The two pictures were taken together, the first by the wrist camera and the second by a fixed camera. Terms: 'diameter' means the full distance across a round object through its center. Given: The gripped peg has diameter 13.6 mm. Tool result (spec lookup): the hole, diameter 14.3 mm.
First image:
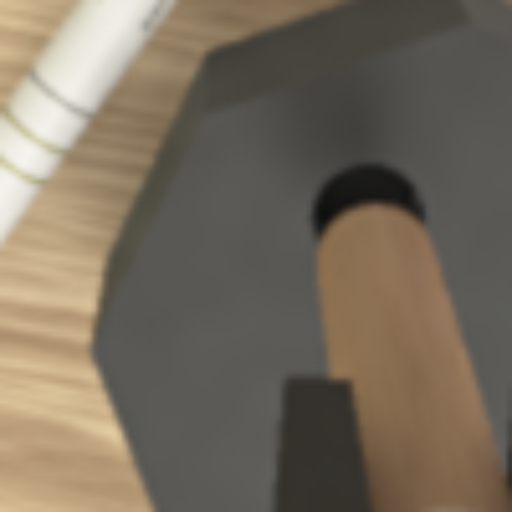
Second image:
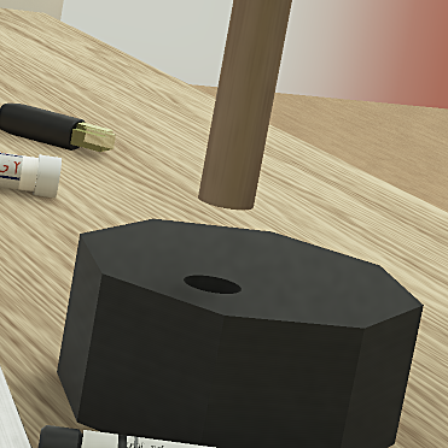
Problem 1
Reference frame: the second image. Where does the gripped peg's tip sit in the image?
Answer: (225, 202)
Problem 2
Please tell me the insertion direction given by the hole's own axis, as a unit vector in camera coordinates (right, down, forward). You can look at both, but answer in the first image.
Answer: [0.03, -0.38, 0.92]
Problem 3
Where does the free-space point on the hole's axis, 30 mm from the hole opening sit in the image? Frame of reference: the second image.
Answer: (234, 165)
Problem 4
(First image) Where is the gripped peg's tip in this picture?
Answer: (375, 262)
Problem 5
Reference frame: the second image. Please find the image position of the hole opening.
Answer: (212, 284)
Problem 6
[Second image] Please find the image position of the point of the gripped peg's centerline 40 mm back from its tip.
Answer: (255, 38)
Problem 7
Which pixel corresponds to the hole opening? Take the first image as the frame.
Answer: (367, 218)
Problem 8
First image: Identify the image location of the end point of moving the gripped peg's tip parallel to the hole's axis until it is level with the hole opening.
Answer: (363, 210)
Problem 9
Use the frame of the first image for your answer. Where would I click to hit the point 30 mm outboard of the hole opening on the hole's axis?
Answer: (385, 297)
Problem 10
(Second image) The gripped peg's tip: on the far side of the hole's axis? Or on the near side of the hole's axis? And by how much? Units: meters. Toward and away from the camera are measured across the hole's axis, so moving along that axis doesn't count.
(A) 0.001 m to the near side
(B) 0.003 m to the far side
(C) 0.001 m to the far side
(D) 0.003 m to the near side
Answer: A
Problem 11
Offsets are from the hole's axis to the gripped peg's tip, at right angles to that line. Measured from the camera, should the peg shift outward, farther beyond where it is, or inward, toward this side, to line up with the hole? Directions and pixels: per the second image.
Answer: Outward
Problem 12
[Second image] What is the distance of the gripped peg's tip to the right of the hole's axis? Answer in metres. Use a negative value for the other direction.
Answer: 0.000
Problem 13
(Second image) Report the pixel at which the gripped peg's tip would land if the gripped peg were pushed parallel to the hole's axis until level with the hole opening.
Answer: (210, 285)
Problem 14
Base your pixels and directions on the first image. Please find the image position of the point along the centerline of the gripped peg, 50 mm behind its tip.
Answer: (413, 432)
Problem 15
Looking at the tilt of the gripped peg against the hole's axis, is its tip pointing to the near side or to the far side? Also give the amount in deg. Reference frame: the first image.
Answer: 0°
